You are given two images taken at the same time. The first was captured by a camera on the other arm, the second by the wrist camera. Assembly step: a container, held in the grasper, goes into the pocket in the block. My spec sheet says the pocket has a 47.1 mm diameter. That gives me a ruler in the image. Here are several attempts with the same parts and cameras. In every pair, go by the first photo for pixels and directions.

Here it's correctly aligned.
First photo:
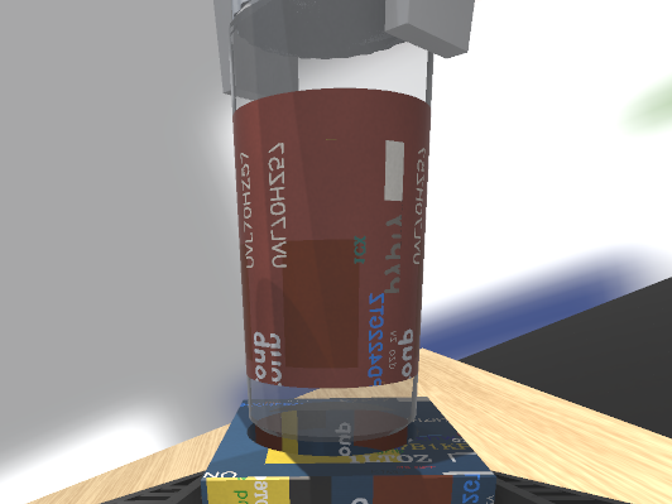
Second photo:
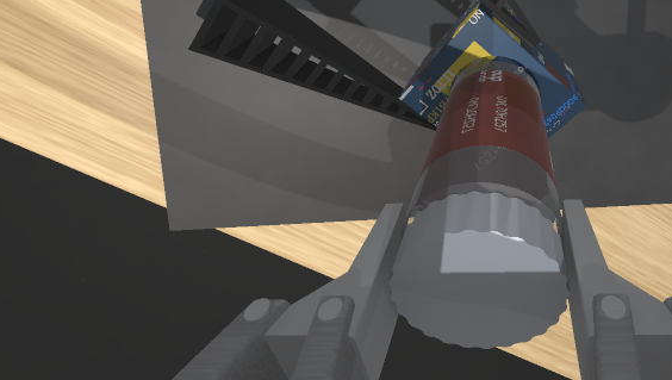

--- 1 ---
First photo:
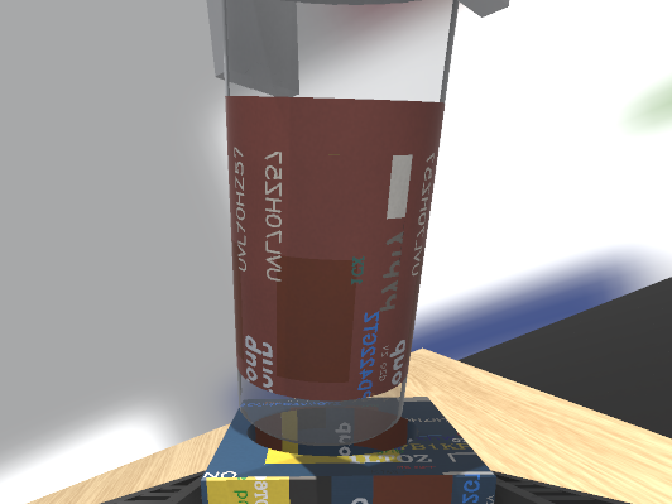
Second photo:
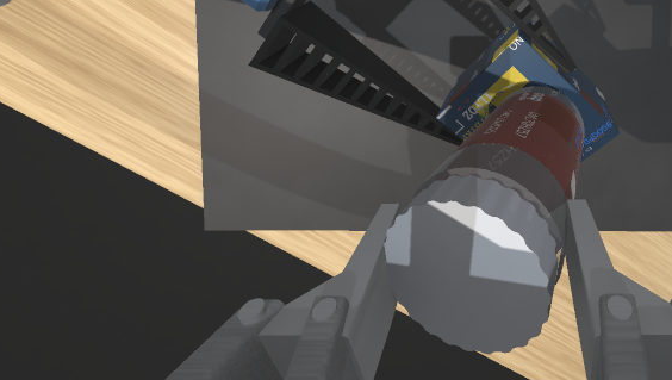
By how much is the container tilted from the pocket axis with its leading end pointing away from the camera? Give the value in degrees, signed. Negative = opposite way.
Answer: 13
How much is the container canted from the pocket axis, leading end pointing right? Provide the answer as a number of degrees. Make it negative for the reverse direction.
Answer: -3
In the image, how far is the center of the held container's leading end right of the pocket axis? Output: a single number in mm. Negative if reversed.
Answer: -3
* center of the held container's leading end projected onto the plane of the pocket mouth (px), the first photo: x=320, y=424
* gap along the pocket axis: 5 mm

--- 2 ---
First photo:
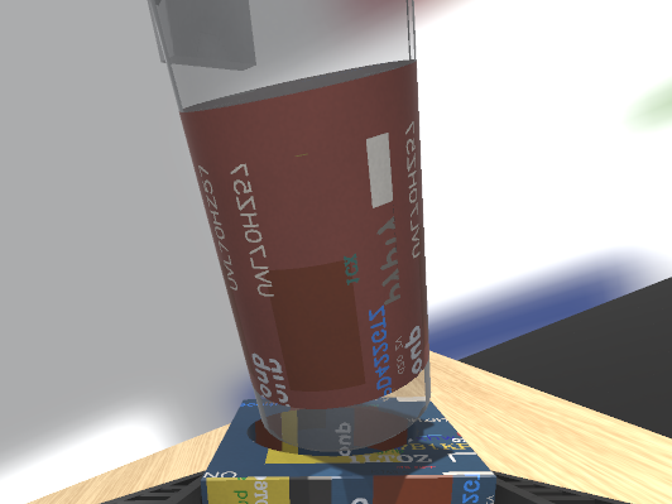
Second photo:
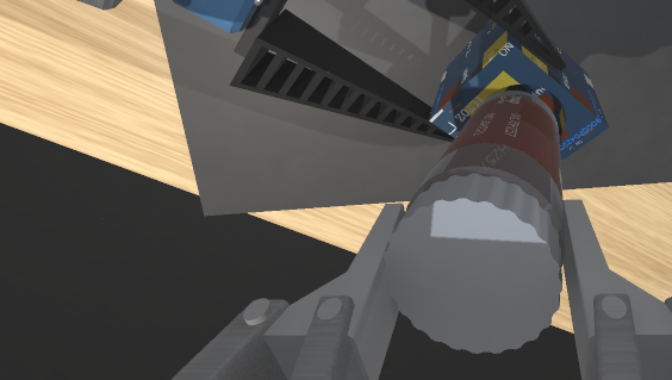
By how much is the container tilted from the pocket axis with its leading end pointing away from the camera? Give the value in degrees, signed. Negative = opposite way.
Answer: 18
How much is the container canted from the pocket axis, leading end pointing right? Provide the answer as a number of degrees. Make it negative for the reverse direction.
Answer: 8
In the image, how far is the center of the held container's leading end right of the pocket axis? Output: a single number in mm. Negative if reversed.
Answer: 4
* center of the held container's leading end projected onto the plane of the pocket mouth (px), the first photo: x=344, y=430
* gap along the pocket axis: 7 mm

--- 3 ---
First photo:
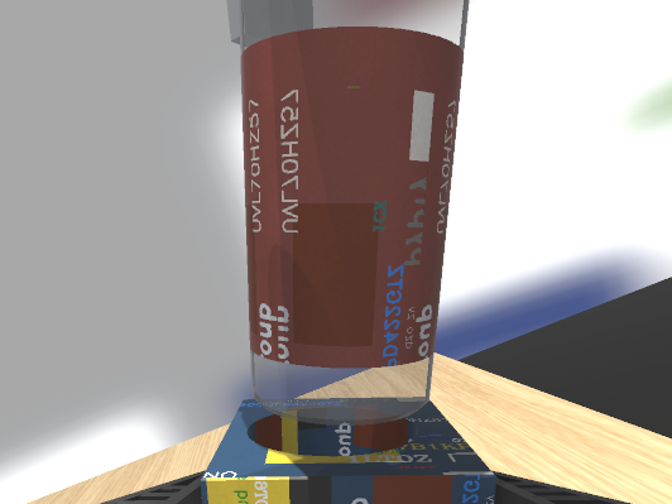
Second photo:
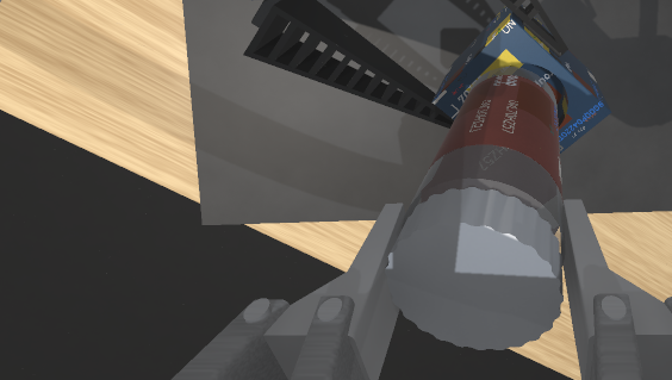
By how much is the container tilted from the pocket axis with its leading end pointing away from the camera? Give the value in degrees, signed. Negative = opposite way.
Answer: 4
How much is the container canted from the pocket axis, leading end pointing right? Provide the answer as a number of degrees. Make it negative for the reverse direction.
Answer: -2
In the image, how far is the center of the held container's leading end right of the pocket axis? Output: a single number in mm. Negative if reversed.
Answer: 2
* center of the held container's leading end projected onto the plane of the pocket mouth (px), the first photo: x=339, y=435
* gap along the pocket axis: 10 mm
